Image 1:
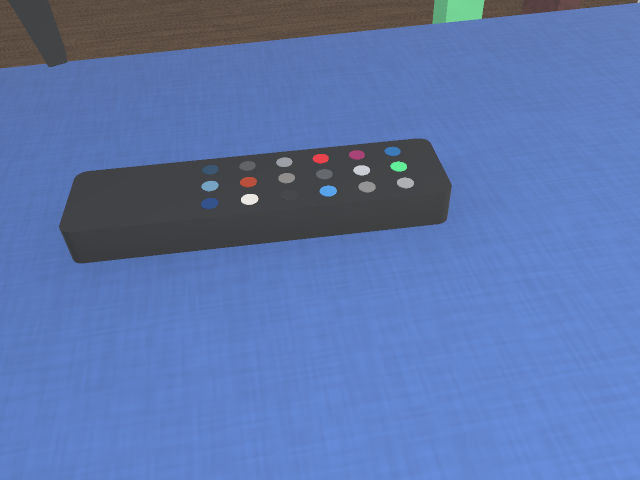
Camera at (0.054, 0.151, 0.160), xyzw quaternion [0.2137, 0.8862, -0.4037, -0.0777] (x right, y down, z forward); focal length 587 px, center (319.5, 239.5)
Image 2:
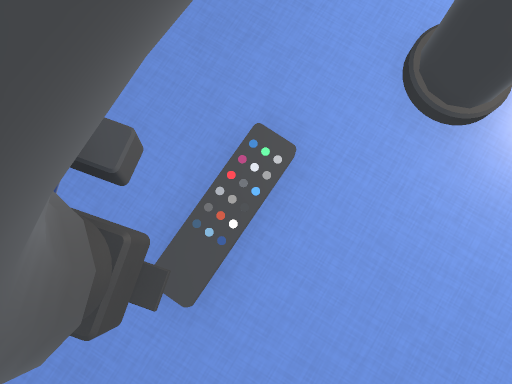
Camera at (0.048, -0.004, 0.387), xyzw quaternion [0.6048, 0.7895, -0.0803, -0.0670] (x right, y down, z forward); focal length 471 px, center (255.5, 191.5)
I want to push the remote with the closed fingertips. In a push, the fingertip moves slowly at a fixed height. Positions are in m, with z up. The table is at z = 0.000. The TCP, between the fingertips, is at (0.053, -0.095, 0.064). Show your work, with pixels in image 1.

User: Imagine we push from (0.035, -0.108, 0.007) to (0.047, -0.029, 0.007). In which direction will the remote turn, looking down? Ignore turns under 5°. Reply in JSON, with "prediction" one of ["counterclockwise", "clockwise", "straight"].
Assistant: Center of mass: (260, 197)
Path: (129, 151) to (144, 258)
Looking along the push, its line passes 0.051 m right of the center of mass.
Pushing on the right turns it counterclockwise.
Answer: {"prediction": "counterclockwise"}
